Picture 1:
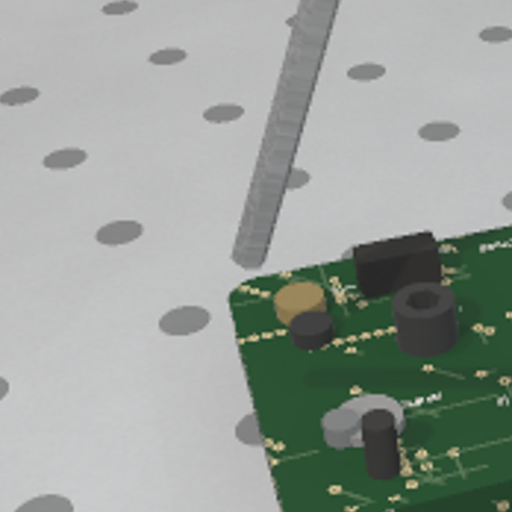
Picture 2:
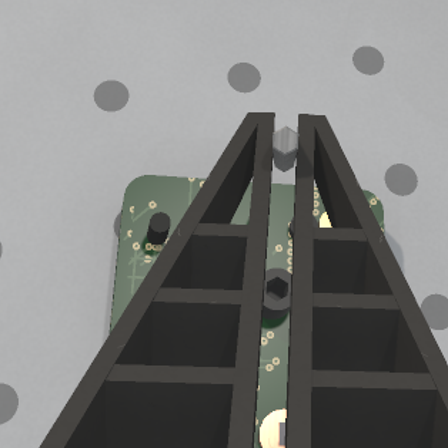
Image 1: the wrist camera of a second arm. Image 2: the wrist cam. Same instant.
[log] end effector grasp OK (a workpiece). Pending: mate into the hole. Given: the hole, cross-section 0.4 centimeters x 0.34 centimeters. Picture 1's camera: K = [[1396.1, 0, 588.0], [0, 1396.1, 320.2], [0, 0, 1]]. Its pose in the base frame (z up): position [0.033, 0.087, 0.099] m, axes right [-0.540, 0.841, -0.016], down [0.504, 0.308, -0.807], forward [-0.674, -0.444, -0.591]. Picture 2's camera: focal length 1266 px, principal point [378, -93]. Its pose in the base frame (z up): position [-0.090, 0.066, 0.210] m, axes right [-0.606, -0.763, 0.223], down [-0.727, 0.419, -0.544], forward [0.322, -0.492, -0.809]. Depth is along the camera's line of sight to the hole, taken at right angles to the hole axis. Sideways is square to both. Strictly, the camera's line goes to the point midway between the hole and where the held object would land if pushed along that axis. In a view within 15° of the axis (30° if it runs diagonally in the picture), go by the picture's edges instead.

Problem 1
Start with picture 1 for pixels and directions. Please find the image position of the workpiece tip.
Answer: [247, 260]
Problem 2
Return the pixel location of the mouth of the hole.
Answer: [423, 299]
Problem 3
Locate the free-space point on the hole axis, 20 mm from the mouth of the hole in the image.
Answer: [405, 134]
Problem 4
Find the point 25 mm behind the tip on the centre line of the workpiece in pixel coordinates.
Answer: [307, 45]
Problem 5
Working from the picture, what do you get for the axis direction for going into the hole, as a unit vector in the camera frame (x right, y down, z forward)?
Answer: [0.02, 0.81, 0.59]
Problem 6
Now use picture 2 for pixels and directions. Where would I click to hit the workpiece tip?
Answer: [284, 161]
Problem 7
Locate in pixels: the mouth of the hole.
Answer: [277, 288]
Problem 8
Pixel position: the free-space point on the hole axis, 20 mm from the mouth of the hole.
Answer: [298, 247]
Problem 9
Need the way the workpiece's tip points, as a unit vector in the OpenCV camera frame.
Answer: [-0.07, 0.24, 0.97]
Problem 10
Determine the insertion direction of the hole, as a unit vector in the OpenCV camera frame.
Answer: [-0.22, 0.54, 0.81]
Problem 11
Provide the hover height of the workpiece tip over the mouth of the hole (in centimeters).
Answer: 1.0 cm
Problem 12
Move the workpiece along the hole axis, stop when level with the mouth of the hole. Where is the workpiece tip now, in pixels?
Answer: [274, 184]
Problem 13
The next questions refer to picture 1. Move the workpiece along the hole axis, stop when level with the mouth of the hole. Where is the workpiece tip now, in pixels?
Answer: [262, 339]
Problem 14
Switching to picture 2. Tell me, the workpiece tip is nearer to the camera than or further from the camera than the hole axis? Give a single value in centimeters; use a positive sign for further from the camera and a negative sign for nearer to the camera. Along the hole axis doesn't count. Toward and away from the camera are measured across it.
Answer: +1.6
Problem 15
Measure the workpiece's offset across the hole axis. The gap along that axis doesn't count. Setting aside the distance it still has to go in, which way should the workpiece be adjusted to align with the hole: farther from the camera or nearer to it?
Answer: Nearer
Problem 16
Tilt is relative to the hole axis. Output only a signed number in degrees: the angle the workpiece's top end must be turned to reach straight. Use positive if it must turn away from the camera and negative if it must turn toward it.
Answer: 22
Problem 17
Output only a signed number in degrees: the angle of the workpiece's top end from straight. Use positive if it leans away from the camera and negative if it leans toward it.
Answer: -22
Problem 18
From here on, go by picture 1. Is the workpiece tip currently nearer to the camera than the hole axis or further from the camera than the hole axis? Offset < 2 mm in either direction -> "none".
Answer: nearer
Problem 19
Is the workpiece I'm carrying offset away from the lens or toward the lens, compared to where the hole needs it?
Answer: It's offset toward the lens.
